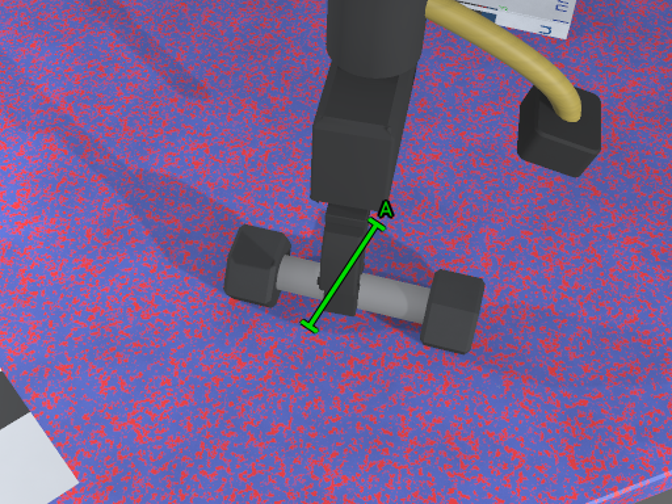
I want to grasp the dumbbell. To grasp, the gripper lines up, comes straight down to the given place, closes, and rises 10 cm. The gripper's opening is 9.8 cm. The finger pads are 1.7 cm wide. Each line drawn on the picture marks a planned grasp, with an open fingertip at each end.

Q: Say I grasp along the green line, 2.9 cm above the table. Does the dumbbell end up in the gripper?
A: No
